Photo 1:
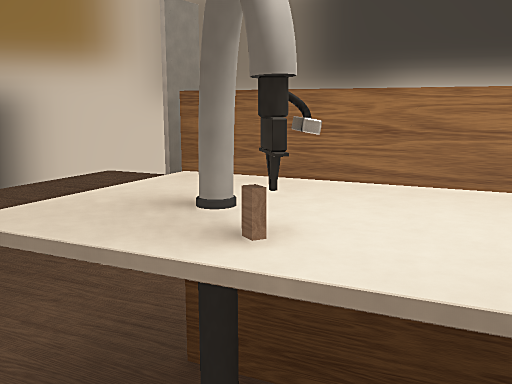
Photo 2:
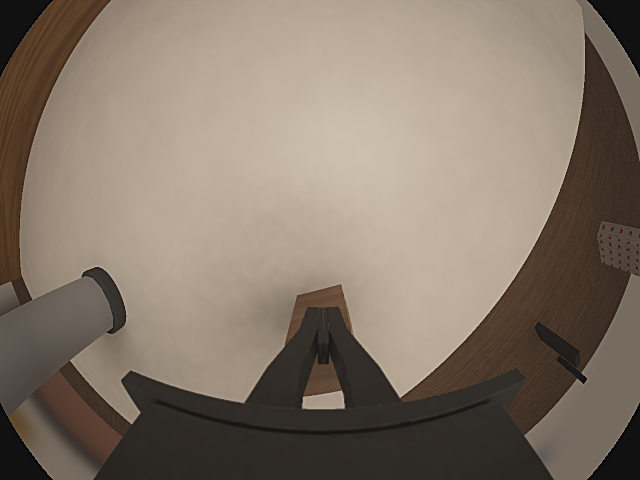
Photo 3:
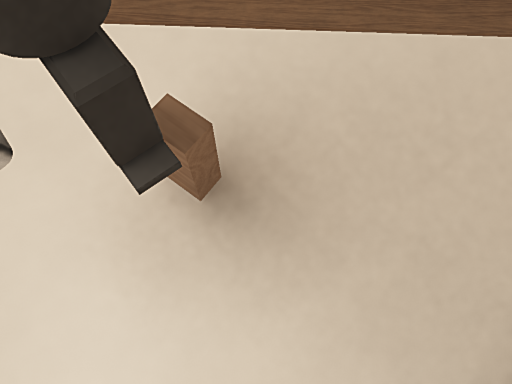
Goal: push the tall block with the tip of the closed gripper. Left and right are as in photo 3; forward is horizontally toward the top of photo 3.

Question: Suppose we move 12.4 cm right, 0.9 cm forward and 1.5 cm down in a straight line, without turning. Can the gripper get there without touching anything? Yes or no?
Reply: No
